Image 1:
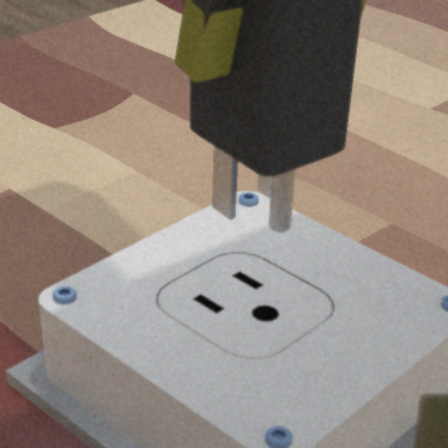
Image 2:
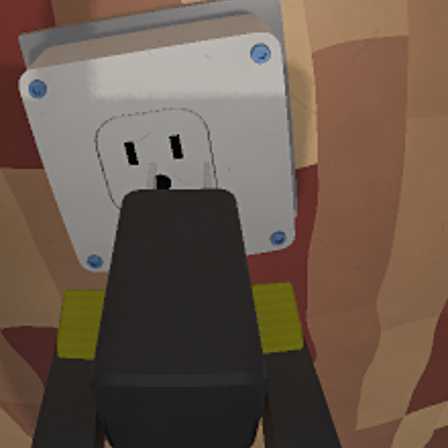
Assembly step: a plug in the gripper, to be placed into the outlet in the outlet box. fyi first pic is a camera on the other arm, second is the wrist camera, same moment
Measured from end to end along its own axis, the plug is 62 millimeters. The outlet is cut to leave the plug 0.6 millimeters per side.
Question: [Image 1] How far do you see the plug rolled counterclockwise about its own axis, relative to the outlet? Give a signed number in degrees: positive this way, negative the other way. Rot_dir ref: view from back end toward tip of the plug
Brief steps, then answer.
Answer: Across its tip, its midline runs from (235, 225) to (286, 205)
Matched to the outlet, that would run from (239, 227) to (283, 203)
So it's rolled about 9° clockwise
Answer: -9
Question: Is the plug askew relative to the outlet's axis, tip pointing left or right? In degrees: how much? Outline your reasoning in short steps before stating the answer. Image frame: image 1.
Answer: Tip at (261, 215)
30 mm back along its center line: (270, 83)
If it were straight, that would be at (270, 83)
The difference has a component of 0.0 px left
At about 5.13 px/mm, that's 0.0 / 5.13 = 0.0 mm
Its back end leans asin(0.0 / 30) = 0° that way
Answer: 0°
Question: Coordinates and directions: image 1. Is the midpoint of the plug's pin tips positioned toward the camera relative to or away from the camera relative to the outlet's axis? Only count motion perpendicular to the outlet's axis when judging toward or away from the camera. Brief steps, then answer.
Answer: Image 1: tip at (261, 215), outlet at (245, 301)
Image 2: tip at (180, 190), outlet at (157, 166)
Let g be the gap along the axis, d the offset away from image 1's camera, and s the offset to the right in image 1
s ≈ 2.4 mm
In image 1 it looks 18.6 mm out along the axis: 0.8 g + 0.6 d = 18.6
In image 2 it looks 5.6 mm out along the axis: 0.53 g - 0.7 d + 0.48 s = 5.6
Solving: g = 17.9 mm, d = 7.2 mm
Answer: away
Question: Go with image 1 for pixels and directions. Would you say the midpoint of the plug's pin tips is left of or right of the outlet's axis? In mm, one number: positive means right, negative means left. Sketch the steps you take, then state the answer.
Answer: Tip at (261, 215), outlet at (245, 301)
Gap along the axis ≈ 17.9 mm
Pushed straight in, it lands at (257, 283)
Its miss has a component of 10.8 px right
Scale that way ≈ 4.48 px/mm
Offset = 10.8 / 4.48 = 2.4 mm
Answer: 2.4
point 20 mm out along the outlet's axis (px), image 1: (249, 224)
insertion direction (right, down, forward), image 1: [-0.05, 0.79, 0.61]
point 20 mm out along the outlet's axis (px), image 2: (153, 208)
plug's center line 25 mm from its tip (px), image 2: (180, 261)
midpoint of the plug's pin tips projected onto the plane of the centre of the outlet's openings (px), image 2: (180, 154)
